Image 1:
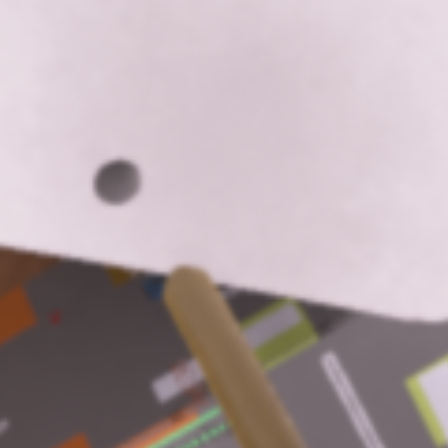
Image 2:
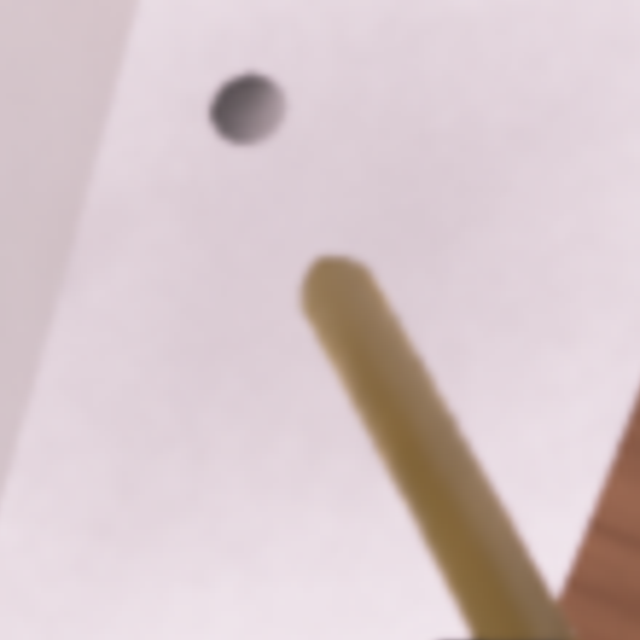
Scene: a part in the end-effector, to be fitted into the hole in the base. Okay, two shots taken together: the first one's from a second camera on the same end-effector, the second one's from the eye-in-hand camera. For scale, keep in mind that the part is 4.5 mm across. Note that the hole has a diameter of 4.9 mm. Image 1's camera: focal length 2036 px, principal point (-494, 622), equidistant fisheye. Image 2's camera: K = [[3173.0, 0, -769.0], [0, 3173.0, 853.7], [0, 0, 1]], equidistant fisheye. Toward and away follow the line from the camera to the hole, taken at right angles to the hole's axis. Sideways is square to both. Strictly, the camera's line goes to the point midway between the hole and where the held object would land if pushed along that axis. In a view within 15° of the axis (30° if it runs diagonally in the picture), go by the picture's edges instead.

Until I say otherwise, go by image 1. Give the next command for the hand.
Move the part 0.001 m to the left and 0.001 m nearer to the camera. Then guide it straight in.
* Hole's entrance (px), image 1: (117, 182)
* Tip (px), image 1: (180, 274)
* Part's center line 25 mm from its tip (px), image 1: (262, 426)
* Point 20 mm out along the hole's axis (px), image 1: (173, 282)
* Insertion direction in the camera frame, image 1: [0.01, -0.61, 0.79]
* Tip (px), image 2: (324, 269)
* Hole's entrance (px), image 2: (248, 109)
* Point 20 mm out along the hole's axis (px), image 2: (335, 267)
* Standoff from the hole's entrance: 0.018 m
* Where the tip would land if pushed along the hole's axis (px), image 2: (245, 125)
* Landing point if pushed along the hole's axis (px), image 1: (128, 183)
